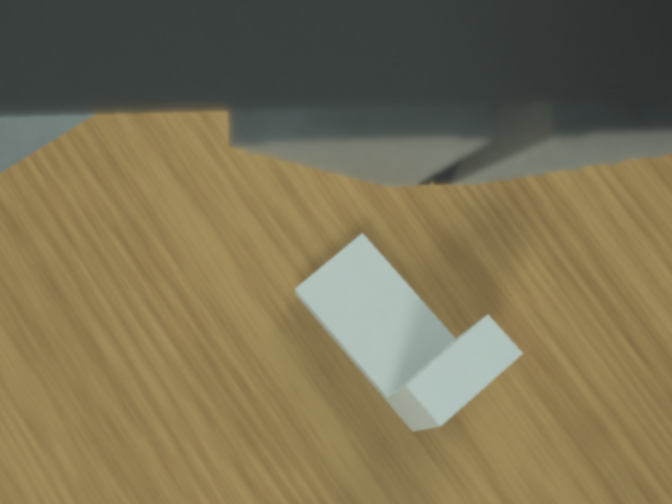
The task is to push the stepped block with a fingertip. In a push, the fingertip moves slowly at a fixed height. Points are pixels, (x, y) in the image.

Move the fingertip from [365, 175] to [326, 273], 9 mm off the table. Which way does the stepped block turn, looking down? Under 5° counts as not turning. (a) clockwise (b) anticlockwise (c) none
b
